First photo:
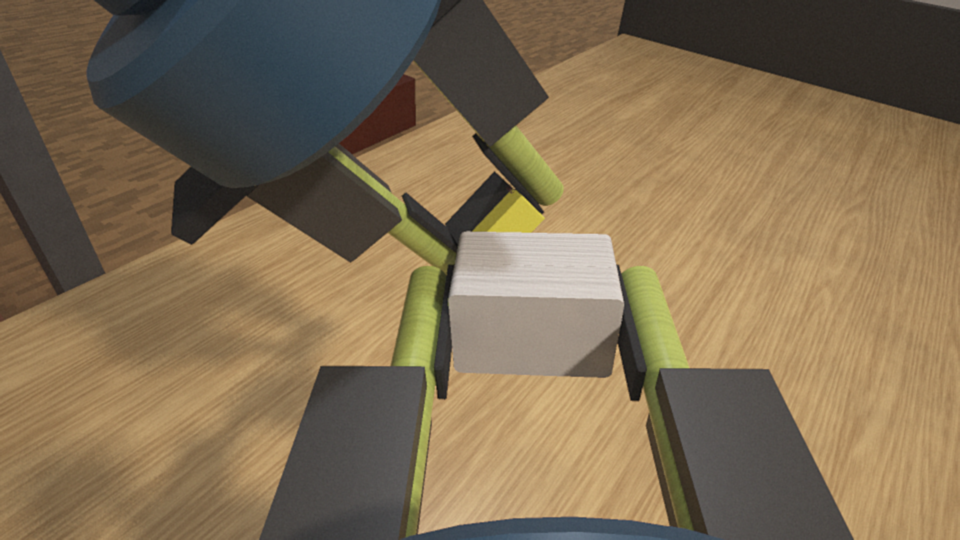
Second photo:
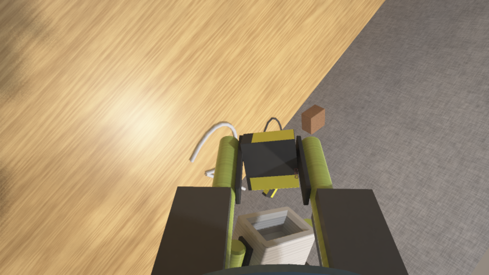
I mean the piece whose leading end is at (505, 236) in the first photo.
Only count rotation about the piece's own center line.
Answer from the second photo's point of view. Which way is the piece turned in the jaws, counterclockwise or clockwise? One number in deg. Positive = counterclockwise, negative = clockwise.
-4.3
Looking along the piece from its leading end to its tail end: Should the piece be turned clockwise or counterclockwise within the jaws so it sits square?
Clockwise
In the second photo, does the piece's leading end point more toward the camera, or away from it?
Away
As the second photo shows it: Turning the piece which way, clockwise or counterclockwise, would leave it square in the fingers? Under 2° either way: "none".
Counterclockwise
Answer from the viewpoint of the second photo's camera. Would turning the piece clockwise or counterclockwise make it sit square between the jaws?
Counterclockwise
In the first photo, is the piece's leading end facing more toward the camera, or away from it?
Toward
